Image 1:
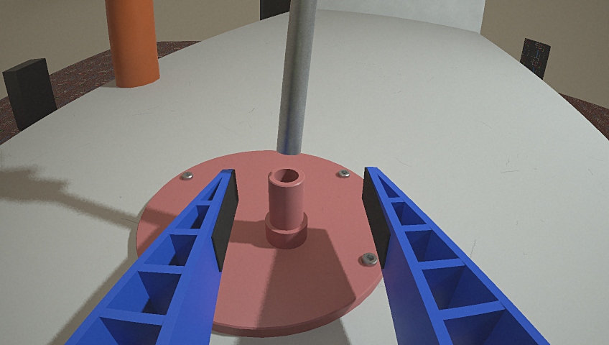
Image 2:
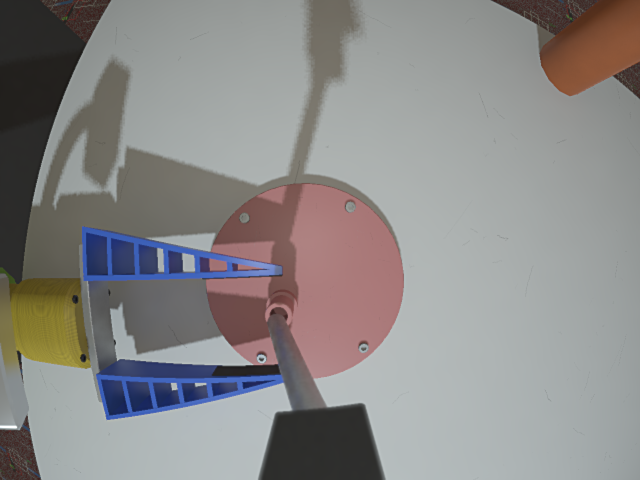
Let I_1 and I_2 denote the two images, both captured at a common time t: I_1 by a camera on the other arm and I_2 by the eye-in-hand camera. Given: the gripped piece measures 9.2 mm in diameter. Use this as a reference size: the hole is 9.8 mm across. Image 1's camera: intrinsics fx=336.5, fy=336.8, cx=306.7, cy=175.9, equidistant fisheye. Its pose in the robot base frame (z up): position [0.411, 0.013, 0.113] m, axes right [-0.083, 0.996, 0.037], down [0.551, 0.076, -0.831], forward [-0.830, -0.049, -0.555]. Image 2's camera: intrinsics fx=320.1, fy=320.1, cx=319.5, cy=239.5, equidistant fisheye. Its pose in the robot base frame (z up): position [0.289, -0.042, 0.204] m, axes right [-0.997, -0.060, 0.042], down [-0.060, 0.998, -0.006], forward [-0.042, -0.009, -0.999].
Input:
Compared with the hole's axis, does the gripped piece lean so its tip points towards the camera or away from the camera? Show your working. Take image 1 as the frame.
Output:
If it were straight, the gripped piece would be seen about 60° from end-on
It's seen about 72° from end-on
Its back end leans 72 - 60 = 12° away from the camera, so its tip points towards the camera
So: towards

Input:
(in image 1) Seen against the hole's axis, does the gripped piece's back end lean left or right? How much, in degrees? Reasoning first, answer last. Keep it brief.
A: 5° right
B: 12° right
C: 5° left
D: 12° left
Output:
Tip at (288, 151)
50 mm back along its center line: (302, 15)
If it were straight, that would be at (290, 15)
The difference has a component of 12.2 px right
At about 3.01 px/mm, that's 12.2 / 3.01 = 4.1 mm
Its back end leans asin(4.1 / 50) = 5° that way, so its tip points left
So: A
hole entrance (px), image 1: (286, 175)
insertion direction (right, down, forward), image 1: [-0.04, 0.83, 0.56]
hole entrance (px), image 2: (278, 315)
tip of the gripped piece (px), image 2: (276, 322)
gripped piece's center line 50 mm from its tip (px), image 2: (292, 366)
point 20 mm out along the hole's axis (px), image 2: (274, 325)
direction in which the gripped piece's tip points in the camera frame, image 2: [-0.24, -0.06, 0.97]
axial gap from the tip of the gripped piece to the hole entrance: 11.1 mm
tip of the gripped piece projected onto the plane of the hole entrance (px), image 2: (278, 317)
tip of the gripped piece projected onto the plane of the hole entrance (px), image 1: (288, 175)

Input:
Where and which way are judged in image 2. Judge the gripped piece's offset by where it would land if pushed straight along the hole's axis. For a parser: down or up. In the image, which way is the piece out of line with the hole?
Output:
down

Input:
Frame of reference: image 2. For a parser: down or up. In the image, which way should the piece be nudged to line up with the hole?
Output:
up

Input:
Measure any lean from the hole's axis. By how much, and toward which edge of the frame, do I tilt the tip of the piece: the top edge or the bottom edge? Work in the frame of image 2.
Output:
4° toward the bottom edge

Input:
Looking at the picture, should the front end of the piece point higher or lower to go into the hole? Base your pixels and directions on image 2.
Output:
lower
